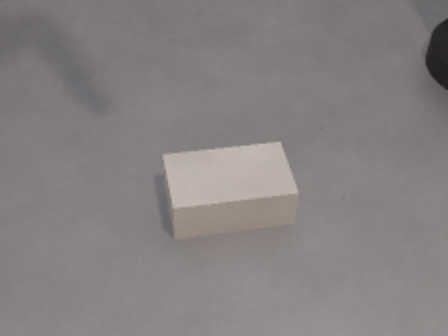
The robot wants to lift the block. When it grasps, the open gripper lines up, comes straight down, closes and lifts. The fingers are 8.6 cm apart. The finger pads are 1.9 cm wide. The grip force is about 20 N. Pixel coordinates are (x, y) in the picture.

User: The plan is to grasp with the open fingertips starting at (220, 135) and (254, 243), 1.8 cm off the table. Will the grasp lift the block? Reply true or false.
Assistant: true
